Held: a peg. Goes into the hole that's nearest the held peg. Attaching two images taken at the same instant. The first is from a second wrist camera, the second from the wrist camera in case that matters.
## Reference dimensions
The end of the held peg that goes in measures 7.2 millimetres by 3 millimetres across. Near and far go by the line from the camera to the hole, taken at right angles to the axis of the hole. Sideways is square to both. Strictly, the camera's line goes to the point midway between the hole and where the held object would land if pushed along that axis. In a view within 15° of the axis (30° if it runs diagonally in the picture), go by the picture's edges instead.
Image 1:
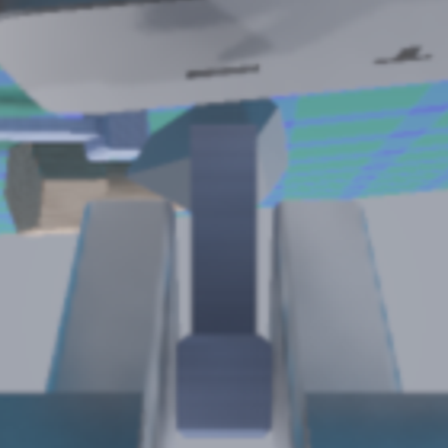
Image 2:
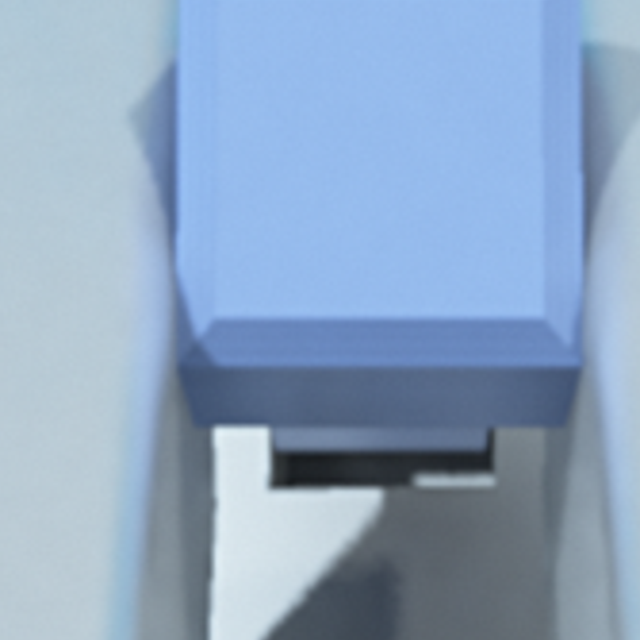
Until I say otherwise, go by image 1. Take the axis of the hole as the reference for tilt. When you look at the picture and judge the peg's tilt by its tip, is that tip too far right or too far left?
The tip is too far right.
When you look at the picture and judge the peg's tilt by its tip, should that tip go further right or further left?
The tip should go further left.
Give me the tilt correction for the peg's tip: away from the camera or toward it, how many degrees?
Toward the camera, 4°
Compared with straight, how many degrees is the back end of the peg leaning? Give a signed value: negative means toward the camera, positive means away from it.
-4°
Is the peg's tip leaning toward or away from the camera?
It's leaning away from the camera.
